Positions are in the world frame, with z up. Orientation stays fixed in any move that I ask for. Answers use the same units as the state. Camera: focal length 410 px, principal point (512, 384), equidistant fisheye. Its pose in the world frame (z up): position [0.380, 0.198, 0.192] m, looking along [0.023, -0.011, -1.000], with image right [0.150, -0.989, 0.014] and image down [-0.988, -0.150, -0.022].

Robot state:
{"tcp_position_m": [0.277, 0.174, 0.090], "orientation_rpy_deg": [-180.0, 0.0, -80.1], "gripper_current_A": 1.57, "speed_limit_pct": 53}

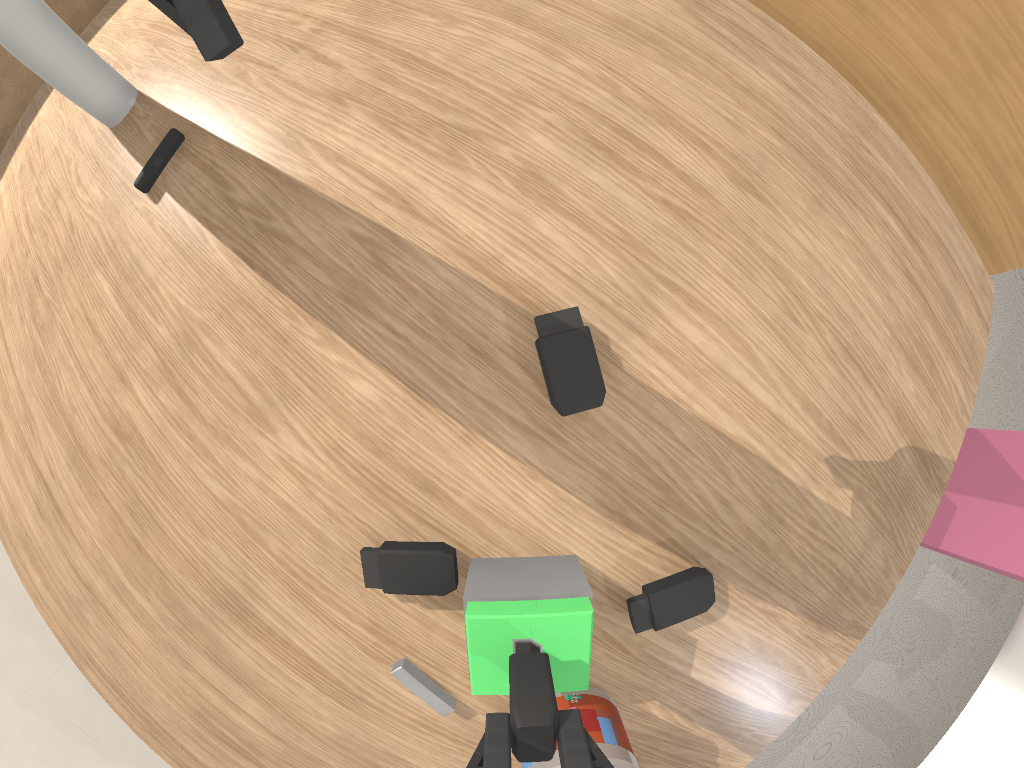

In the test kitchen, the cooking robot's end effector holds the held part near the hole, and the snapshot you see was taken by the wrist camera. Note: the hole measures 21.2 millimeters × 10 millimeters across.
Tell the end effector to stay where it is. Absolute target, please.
[0.277, 0.174, 0.090]
